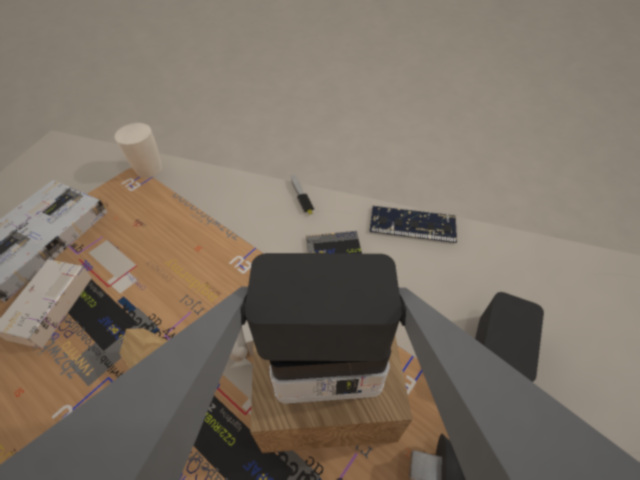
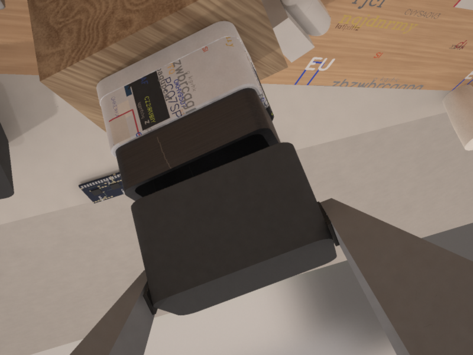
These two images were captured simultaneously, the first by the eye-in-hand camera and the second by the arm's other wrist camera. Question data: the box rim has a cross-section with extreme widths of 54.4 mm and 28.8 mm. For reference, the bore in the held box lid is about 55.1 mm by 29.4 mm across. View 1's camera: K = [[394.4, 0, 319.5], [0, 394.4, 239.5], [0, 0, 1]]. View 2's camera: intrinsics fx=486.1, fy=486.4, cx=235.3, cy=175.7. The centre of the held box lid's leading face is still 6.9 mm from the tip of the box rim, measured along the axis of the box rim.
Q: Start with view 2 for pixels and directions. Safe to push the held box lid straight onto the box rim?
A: Not yet. Turn the held box lid 4° counterclockwise, as seen from its rear end. Move the held box lid 2.4 mm left and 0.5 mm to the far side. Then push it straight on.
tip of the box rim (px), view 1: (328, 333)
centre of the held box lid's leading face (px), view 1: (323, 326)
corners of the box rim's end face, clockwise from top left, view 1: (269, 309), (382, 302), (393, 359), (268, 368)
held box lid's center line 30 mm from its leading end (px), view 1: (323, 291)
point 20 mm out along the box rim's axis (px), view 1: (329, 312)
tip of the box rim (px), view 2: (207, 174)
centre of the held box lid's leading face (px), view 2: (219, 188)
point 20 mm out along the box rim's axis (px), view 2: (223, 225)
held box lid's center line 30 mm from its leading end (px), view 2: (246, 270)
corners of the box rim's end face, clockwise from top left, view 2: (119, 191), (268, 124), (287, 158), (158, 215)
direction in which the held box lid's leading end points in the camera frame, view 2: [-0.29, -0.85, 0.43]
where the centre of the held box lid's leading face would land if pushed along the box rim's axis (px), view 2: (214, 171)
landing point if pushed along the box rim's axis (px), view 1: (323, 333)
